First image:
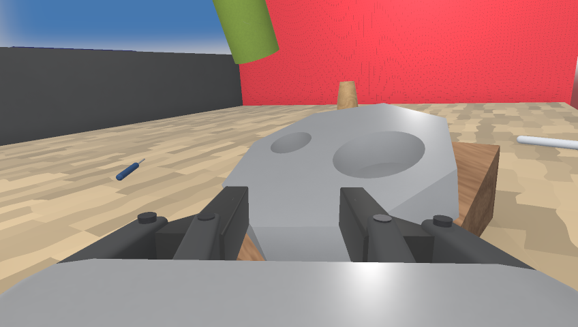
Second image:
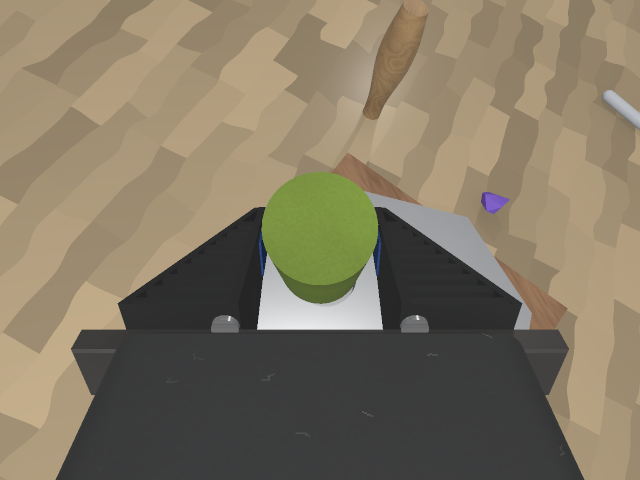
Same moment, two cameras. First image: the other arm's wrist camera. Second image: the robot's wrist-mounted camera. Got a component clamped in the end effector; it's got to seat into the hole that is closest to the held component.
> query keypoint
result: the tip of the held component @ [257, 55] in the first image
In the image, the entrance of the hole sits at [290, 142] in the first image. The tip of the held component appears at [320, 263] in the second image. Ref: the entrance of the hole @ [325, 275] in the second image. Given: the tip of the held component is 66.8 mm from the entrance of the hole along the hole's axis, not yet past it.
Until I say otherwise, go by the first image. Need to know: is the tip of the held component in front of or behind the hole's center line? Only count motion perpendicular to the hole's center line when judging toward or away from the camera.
In front
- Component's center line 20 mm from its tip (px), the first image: [246, 23]
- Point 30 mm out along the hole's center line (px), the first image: [279, 105]
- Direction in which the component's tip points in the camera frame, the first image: [0.28, 0.84, 0.47]
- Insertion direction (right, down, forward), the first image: [0.28, 0.84, 0.47]
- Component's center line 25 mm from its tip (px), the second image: [320, 251]
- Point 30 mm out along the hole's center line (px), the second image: [326, 266]
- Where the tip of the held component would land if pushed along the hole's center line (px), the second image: [320, 285]
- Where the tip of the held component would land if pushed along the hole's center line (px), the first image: [286, 146]
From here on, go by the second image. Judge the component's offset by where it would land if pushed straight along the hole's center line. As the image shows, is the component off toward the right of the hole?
No
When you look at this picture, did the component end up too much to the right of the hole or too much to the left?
left
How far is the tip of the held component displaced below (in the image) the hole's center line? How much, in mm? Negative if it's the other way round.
4.9
